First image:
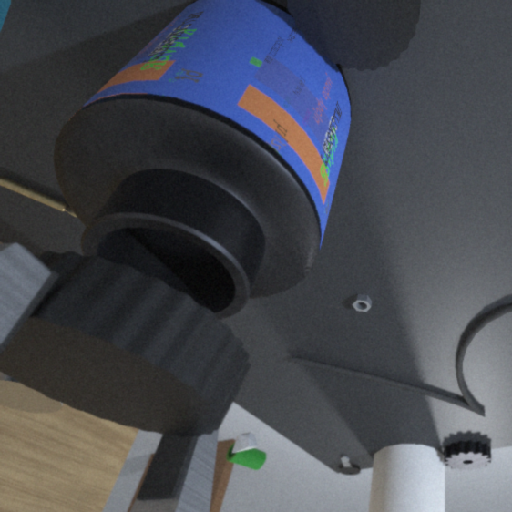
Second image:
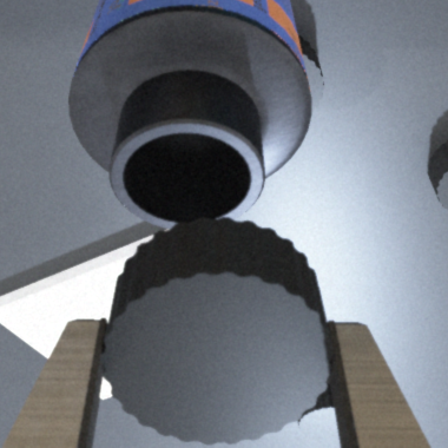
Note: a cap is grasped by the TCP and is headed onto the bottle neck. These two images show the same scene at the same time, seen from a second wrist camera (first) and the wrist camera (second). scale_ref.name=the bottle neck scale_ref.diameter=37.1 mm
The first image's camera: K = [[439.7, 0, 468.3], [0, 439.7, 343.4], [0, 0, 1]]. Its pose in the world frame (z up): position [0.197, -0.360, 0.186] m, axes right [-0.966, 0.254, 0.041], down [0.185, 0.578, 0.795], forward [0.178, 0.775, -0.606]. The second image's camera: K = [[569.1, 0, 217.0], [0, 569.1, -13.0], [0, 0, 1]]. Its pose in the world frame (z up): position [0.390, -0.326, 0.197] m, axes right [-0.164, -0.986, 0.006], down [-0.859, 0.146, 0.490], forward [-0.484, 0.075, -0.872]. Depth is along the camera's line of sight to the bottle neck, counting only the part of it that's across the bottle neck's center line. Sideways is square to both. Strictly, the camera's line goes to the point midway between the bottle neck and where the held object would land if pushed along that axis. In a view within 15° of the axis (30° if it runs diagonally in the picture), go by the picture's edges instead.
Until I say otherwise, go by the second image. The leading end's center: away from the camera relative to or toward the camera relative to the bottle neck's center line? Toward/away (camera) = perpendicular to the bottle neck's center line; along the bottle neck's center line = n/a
away

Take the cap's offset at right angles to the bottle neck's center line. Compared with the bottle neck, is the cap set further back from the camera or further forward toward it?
Further back

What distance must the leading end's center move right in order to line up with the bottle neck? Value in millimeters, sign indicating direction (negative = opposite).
-7

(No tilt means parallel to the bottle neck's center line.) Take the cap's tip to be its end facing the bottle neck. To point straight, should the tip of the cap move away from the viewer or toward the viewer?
toward

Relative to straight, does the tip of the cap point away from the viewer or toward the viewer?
away
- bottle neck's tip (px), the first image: [169, 276]
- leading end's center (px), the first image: [145, 330]
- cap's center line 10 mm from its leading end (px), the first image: [115, 370]
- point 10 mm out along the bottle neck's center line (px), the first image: [154, 305]
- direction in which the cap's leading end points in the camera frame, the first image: [0.15, -0.79, 0.59]
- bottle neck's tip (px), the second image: [187, 180]
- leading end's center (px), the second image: [217, 301]
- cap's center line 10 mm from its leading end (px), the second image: [217, 345]
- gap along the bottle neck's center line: 24 mm
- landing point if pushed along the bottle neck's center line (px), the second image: [216, 205]
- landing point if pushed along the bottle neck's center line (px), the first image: [186, 251]

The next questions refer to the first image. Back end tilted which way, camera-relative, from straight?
Away from the camera.

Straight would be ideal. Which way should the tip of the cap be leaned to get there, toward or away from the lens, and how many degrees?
Away from the lens, 8°
